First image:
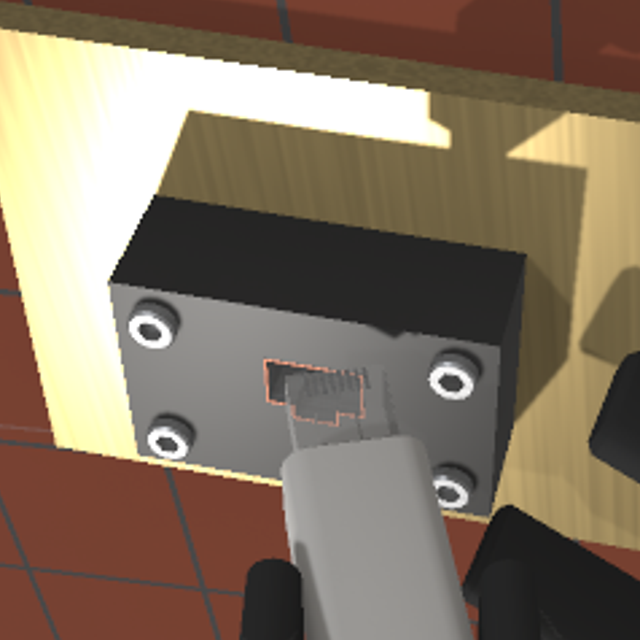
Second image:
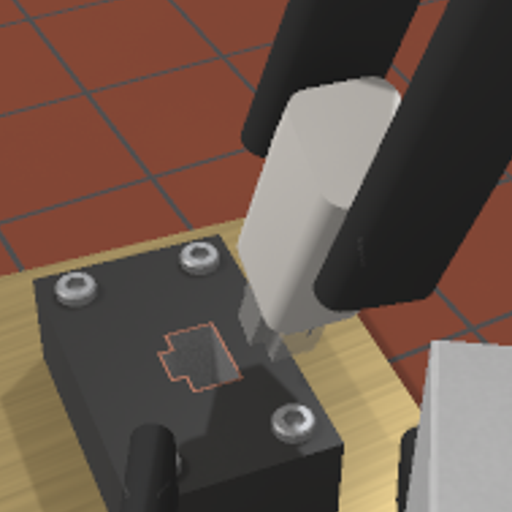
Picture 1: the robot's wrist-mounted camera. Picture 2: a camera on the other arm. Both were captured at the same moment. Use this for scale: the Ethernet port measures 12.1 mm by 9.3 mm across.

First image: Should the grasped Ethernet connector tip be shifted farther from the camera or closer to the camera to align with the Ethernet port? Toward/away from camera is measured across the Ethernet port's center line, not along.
farther
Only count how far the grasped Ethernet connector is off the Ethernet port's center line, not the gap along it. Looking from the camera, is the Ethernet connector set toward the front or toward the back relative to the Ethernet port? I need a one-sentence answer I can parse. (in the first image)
It is set toward the front.
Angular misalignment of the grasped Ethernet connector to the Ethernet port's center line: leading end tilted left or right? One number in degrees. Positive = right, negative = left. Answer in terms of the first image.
-22.1
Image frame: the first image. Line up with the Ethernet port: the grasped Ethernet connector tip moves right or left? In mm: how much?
left, 2.3 mm
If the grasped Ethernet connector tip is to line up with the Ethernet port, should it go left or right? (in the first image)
left
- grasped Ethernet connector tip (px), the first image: (334, 388)
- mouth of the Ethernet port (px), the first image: (314, 388)
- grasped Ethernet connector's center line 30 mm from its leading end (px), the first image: (375, 585)
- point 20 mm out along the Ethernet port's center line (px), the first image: (269, 506)
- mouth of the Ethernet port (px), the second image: (203, 356)
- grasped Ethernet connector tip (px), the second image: (278, 321)
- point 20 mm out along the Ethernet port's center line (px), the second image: (201, 255)
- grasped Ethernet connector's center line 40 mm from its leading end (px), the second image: (341, 181)
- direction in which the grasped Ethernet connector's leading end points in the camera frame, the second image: [-0.23, 0.39, 0.89]
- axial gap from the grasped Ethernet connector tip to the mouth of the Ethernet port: 8.6 mm
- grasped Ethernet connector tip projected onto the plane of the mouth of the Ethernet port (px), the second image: (276, 362)
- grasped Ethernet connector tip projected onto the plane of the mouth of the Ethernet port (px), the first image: (352, 339)
